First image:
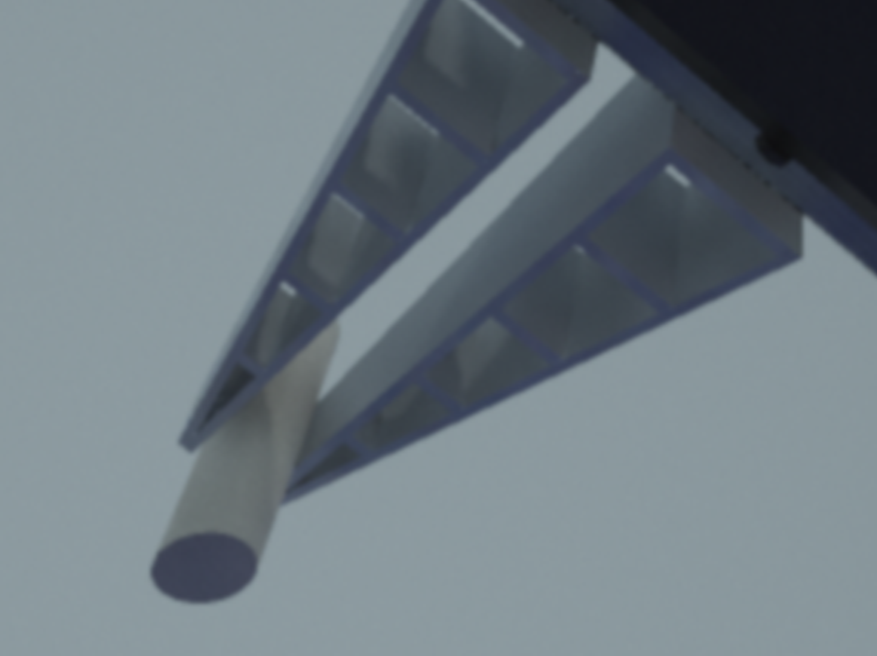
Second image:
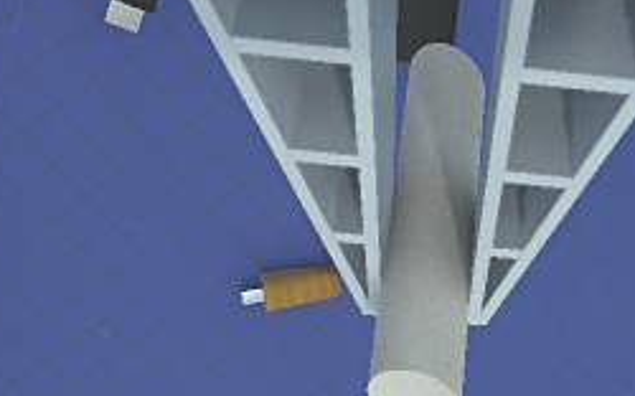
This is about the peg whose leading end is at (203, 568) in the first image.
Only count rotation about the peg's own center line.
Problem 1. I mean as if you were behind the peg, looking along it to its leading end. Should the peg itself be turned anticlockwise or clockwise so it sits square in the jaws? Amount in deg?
Clockwise, 18°
